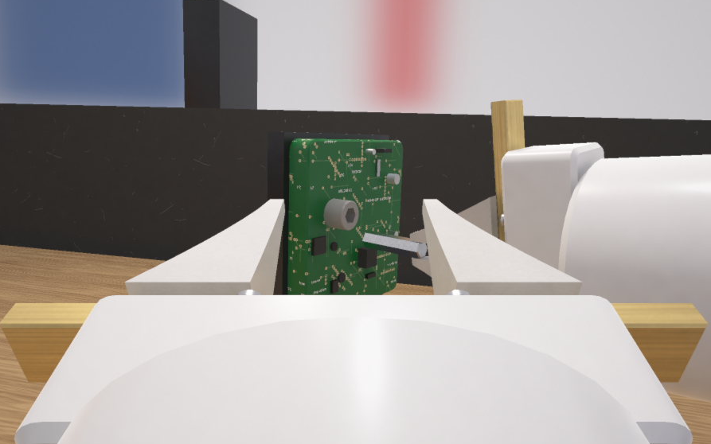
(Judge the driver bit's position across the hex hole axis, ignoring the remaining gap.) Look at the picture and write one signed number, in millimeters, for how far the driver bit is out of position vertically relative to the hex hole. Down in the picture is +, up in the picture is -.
+10 mm
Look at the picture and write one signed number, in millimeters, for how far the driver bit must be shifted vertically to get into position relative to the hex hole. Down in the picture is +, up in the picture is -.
-10 mm
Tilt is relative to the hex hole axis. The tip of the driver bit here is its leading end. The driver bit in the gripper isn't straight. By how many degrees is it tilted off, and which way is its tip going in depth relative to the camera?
5°, tip away from the camera
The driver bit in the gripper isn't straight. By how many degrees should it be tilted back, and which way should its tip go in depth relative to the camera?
5°, tip toward the camera
